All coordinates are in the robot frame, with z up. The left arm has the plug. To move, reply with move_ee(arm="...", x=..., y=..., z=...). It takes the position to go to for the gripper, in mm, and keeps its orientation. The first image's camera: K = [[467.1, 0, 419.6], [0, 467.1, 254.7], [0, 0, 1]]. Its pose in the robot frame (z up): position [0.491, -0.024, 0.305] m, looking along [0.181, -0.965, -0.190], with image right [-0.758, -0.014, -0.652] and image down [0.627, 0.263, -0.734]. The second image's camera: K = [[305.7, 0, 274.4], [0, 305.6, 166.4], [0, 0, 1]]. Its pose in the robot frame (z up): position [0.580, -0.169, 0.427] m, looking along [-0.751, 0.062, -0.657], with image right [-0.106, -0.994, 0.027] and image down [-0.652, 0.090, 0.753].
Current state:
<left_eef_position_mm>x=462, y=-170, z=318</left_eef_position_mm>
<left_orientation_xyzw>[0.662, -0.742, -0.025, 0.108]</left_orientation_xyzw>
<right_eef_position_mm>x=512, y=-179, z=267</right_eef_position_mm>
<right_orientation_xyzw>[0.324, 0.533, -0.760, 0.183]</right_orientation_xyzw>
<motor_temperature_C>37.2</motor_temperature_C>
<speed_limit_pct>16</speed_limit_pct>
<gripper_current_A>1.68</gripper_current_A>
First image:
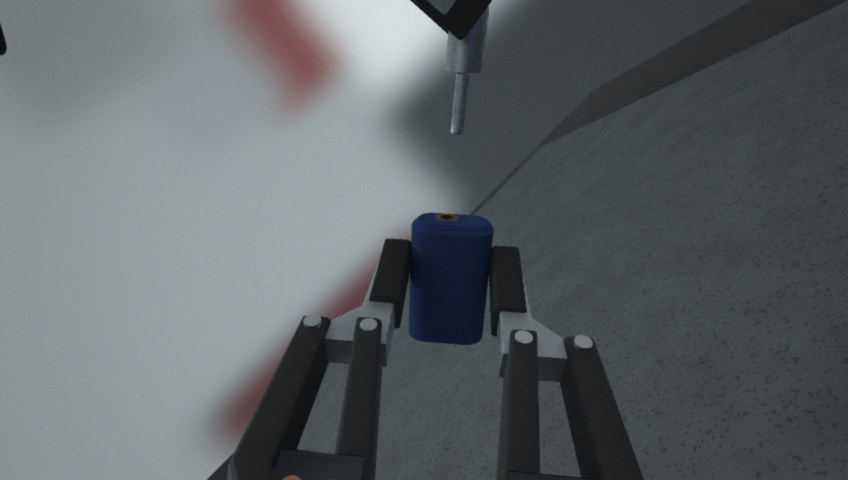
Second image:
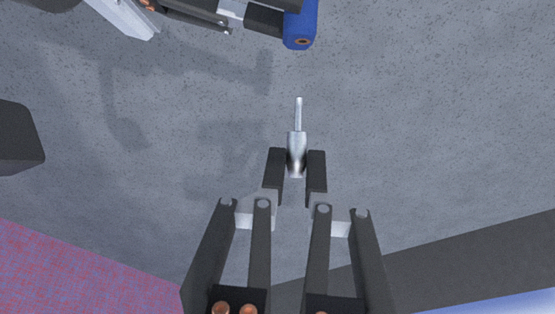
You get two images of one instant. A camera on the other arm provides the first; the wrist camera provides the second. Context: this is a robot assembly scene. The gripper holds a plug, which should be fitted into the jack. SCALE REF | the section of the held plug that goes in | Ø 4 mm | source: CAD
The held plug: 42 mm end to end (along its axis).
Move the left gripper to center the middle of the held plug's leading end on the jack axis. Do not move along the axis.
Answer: move_ee(arm="left", x=463, y=-170, z=319)
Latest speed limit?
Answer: 16%
